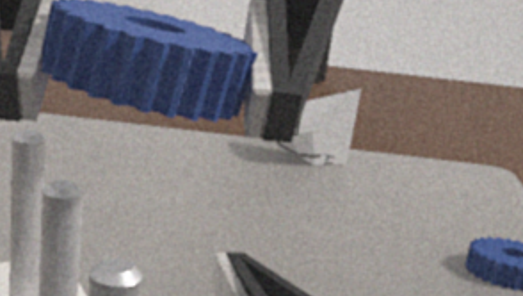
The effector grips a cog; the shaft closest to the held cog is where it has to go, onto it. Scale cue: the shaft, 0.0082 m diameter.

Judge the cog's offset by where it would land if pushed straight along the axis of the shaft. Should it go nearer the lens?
Yes
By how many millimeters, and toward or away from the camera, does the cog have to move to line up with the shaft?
2 mm toward the camera.
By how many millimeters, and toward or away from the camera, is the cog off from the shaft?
2 mm away from the camera.
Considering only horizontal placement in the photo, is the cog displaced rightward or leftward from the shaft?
It's displaced rightward.
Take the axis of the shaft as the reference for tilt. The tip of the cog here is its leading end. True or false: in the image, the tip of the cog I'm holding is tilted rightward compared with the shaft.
False
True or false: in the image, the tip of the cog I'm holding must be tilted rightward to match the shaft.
True
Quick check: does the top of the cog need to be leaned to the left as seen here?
Yes.
